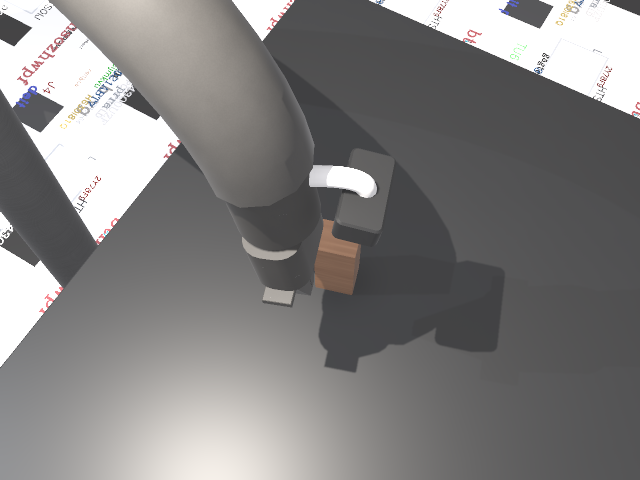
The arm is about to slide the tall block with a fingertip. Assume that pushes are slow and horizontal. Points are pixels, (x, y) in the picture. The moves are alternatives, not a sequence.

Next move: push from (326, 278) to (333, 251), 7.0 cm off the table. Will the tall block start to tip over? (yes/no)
yes

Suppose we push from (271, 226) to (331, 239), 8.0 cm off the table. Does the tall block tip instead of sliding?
Yes

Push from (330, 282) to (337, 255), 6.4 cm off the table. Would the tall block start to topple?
Yes
